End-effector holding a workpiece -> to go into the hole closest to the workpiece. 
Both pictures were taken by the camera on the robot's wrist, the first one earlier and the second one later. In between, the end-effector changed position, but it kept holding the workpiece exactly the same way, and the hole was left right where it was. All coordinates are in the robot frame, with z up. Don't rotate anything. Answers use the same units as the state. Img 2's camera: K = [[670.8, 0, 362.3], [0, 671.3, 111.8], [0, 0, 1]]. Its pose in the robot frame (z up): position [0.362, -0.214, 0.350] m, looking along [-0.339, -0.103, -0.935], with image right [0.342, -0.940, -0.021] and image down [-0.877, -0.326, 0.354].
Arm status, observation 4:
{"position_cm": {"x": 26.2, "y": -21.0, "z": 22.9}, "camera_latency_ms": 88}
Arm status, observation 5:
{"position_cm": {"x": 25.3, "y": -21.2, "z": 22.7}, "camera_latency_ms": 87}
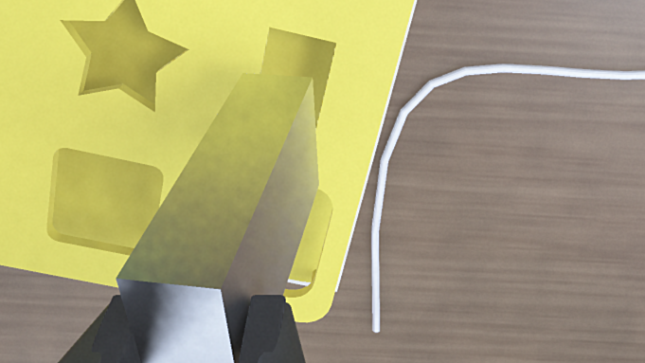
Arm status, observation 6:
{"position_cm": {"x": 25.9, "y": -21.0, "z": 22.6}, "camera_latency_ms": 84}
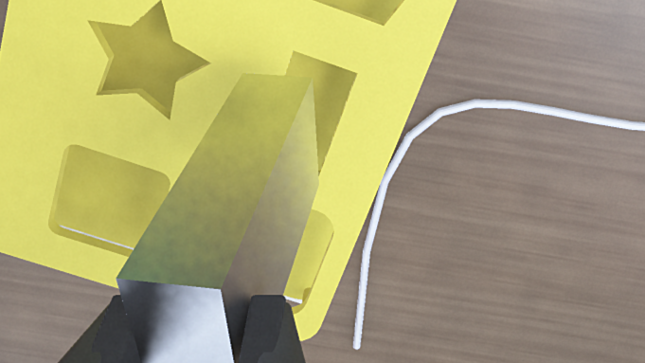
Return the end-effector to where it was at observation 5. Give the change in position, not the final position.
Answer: {"x": -0.6, "y": -0.2, "z": 0.1}

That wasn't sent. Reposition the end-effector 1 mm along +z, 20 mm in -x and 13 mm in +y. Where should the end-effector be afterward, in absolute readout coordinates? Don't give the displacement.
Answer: {"x": 23.9, "y": -19.7, "z": 22.7}
